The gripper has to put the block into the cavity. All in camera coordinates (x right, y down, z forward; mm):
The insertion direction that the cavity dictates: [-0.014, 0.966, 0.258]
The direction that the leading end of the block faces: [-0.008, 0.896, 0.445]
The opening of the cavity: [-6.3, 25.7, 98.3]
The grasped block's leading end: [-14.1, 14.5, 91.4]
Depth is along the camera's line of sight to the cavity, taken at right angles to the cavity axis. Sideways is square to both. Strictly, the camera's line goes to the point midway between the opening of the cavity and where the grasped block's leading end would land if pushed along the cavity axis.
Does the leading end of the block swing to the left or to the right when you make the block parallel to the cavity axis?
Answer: left

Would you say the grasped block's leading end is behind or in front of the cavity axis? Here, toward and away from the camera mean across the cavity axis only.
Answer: in front

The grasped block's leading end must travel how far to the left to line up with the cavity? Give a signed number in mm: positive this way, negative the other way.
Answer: -8

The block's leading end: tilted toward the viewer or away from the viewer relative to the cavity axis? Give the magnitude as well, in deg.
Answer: away, 11°
